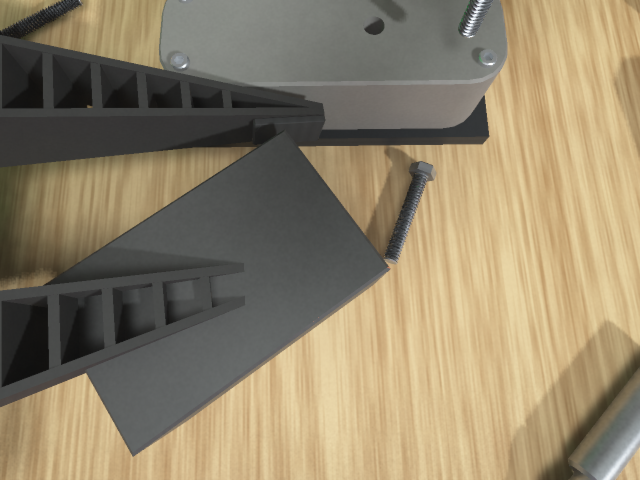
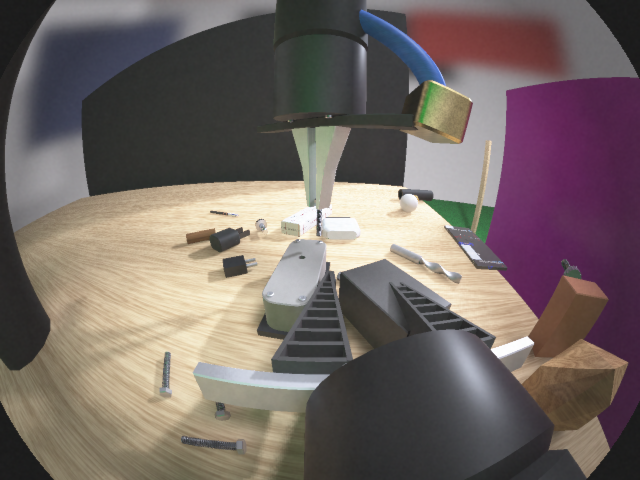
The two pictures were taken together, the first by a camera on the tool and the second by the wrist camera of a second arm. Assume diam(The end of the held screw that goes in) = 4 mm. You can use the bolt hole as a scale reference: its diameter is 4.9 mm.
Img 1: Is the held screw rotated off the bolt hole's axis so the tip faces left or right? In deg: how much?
0°
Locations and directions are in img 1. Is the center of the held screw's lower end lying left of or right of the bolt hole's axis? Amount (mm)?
19 mm right
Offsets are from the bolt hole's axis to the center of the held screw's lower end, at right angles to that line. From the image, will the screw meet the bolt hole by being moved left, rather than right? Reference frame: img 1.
Yes
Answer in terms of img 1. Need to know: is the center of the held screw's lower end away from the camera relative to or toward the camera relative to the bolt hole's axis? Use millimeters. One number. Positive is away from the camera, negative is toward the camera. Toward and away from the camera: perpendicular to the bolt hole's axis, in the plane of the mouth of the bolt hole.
-3
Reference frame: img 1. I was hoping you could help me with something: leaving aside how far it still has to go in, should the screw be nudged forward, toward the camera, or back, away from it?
back
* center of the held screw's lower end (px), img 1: x=467, y=29
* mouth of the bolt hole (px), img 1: x=373, y=25
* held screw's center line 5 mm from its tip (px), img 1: x=476, y=10
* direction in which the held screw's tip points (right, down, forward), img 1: [0.00, 0.23, 0.97]
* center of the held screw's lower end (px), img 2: x=318, y=235
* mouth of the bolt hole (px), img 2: x=301, y=257
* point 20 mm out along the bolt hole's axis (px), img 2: x=301, y=230
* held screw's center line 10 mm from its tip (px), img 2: x=319, y=222
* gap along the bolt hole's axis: 10 mm
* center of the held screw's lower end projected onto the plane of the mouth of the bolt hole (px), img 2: x=318, y=247
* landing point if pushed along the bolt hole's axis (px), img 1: x=452, y=60
